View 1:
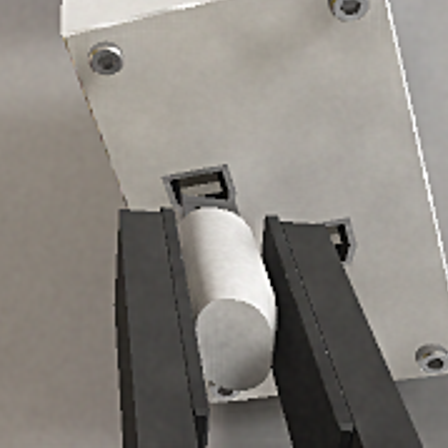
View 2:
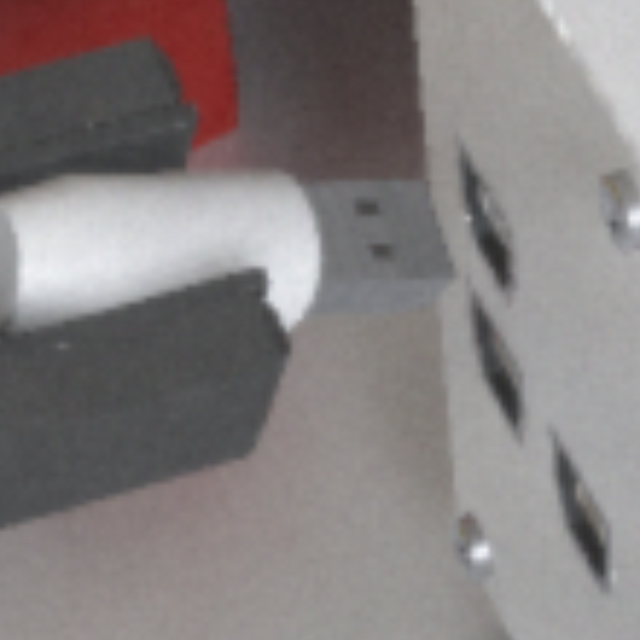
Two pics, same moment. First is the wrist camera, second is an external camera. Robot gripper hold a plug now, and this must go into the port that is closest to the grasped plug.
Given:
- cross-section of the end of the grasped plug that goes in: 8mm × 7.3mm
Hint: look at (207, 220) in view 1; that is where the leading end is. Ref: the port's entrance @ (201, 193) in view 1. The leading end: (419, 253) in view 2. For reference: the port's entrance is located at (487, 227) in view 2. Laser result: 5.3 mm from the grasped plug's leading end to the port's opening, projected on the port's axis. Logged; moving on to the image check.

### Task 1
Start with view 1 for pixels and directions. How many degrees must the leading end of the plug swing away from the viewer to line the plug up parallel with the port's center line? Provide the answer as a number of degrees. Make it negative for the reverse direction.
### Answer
-25
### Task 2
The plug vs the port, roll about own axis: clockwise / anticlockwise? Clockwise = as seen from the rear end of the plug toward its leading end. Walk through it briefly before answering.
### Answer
Across its leading end, its midline runs from (180, 217) to (233, 224)
Matched to the port, that would run from (182, 226) to (232, 215)
So it's rolled about 19° clockwise
=> clockwise
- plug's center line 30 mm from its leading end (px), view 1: (228, 320)
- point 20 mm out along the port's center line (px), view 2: (227, 315)
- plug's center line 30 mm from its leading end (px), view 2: (52, 265)
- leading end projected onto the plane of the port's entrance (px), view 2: (487, 230)
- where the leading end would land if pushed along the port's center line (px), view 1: (202, 194)
